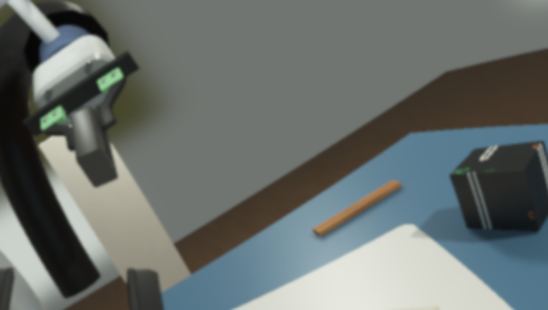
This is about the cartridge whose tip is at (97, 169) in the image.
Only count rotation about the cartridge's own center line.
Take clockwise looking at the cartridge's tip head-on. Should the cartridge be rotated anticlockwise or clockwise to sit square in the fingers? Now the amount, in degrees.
7 degrees anticlockwise
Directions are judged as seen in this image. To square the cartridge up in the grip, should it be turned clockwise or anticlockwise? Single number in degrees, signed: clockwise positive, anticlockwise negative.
-7
